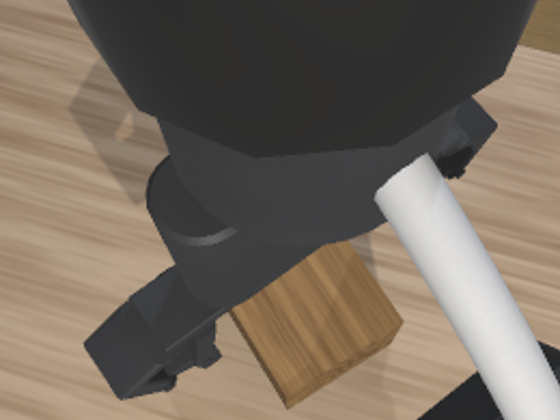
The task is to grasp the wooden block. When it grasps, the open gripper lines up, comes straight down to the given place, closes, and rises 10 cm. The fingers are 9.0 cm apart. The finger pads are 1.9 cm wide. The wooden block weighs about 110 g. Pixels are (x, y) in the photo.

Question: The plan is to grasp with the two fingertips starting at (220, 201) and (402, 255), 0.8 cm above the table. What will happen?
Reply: It slips out as the fingers close.
